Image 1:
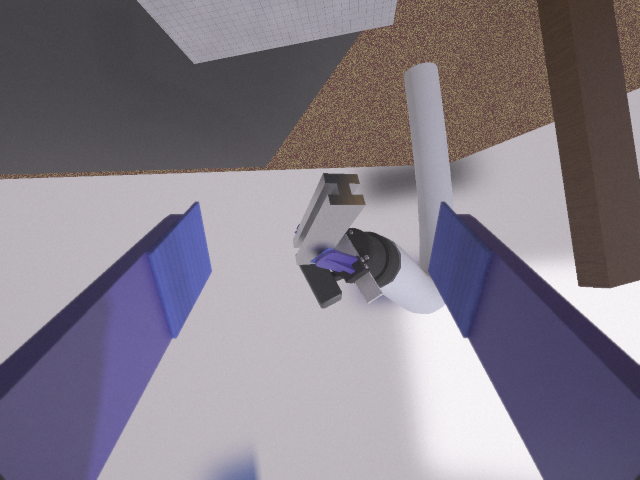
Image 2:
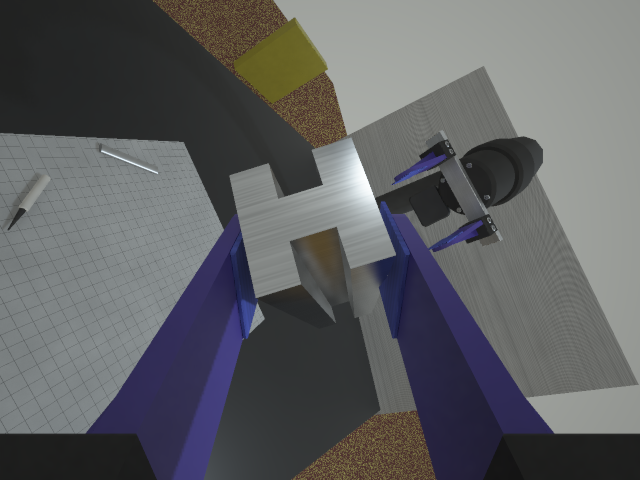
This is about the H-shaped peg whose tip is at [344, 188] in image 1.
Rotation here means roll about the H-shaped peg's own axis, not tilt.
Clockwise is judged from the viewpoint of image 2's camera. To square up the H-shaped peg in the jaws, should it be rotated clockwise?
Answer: Yes
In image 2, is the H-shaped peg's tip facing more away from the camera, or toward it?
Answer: Away
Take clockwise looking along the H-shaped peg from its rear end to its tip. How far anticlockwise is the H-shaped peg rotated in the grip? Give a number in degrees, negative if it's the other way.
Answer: 16.0
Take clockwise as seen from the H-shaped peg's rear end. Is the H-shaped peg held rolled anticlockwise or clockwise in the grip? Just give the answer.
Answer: Anticlockwise
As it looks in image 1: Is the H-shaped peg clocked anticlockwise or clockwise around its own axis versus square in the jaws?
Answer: Clockwise
